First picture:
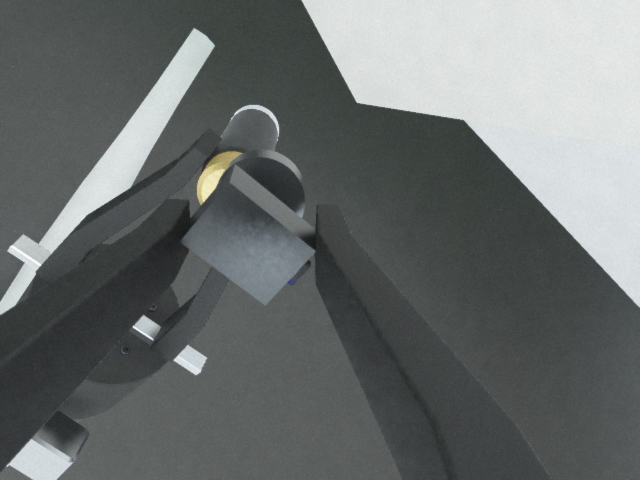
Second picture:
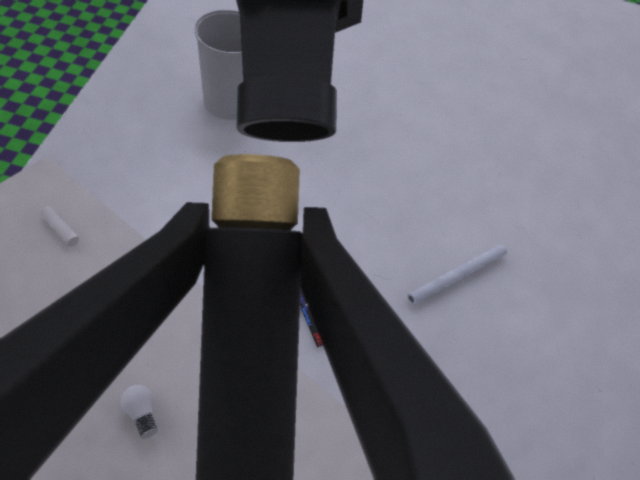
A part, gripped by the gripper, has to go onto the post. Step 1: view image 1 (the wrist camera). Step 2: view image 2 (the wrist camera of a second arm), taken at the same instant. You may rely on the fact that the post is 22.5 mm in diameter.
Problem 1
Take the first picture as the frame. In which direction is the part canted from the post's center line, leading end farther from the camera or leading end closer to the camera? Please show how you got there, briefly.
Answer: Leading end at (262,191)
30 mm back along its center line: (254,220)
If it were straight, that would be at (254,224)
The difference has a component of 3.9 px closer to the camera
At about 3.28 px/mm, that's 3.9 / 3.28 = 1.2 mm
Its tail end leans asin(1.2 / 30) = 2° that way, so its leading end points farther from the camera
Answer: Farther

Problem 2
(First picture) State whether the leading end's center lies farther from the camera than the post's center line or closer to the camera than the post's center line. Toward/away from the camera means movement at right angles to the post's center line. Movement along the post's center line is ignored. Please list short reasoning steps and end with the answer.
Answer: The first picture: leading end at (262,191), post at (227,194)
The second picture: leading end at (286,131), post at (257,160)
Let g be the gap along the axis, d the offset away from the first picture's camera, and s the offset to the right in the first picture
s ≈ 10.8 mm
In the first picture it looks -5.2 mm out along the axis: 0.34 g + 0.94 d - 0.07 s = -5.2
In the second picture it looks 8.4 mm out along the axis: 0.99 g + 0.14 d - 0.04 s = 8.4
Solving: g = 10.1 mm, d = -8.4 mm
Answer: Closer

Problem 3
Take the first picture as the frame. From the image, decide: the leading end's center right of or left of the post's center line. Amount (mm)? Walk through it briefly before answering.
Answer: Leading end at (262,191), post at (227,194)
Gap along the axis ≈ 10.2 mm
Pushed straight on, it lands at (264,182)
Its miss has a component of 31.1 px right
Scale that way ≈ 2.89 px/mm
Offset = 31.1 / 2.89 = 10.8 mm
Answer: 10.8 mm right

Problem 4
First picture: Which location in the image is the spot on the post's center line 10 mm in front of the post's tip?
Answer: (224,203)

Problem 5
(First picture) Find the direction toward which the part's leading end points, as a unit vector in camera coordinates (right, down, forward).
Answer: [-0.02, -0.35, 0.93]

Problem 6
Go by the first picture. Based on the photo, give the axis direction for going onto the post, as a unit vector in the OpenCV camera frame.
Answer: [-0.02, -0.39, 0.92]

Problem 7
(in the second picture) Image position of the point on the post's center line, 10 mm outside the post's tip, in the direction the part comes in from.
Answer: (258,122)

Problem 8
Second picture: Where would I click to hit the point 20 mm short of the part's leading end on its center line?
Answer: (287,62)

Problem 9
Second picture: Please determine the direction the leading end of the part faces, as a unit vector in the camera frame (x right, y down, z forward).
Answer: [-0.01, 1.00, -0.04]

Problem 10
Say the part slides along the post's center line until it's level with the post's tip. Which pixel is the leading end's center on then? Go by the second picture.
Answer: (285,167)

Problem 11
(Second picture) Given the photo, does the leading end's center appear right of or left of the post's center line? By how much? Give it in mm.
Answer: 7.7 mm right

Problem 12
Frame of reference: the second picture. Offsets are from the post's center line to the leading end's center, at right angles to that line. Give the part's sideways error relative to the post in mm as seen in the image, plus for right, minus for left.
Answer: +7.7 mm
